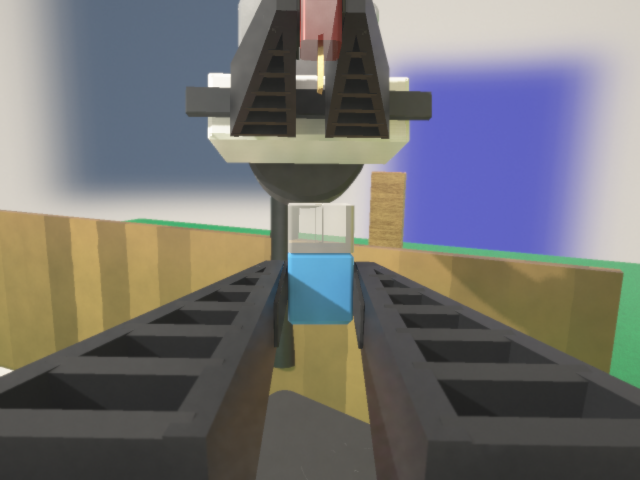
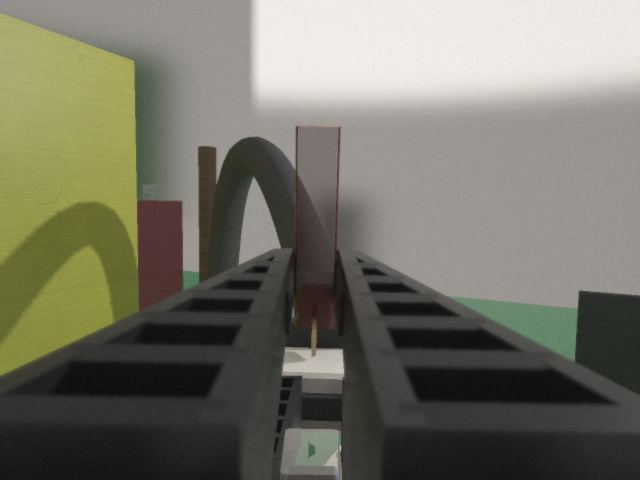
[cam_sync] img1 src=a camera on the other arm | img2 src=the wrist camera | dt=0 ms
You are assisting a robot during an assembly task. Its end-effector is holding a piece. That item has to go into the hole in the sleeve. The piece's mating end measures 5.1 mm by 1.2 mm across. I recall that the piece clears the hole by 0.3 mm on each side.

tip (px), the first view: [320, 91]
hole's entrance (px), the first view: [319, 204]
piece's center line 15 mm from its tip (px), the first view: [320, 29]
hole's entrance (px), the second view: [311, 449]
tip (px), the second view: [313, 352]
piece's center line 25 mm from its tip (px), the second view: [315, 260]
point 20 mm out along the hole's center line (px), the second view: [313, 378]
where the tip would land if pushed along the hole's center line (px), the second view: [311, 449]
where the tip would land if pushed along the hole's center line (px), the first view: [319, 204]
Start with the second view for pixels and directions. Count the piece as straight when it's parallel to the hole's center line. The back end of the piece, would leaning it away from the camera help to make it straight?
Yes
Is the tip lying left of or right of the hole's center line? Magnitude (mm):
0.0 mm
